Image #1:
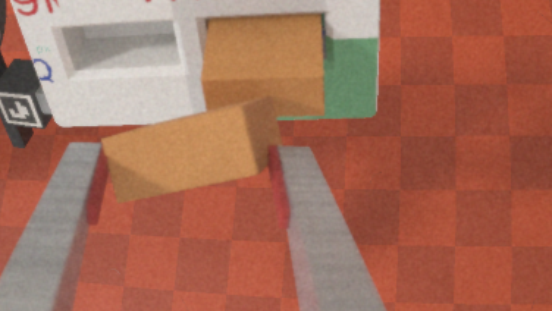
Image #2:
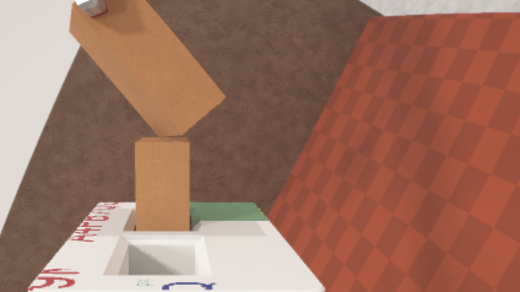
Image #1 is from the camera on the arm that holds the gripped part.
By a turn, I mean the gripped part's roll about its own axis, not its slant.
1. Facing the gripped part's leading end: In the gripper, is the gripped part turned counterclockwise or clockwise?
clockwise

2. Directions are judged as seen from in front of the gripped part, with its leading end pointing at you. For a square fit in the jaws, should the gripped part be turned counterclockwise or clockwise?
counterclockwise

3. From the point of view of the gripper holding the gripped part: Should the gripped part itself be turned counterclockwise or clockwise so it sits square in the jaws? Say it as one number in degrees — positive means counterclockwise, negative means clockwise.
-15

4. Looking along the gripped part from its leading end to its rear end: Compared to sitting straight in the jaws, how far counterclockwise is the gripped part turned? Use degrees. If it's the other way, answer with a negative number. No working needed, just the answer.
-15
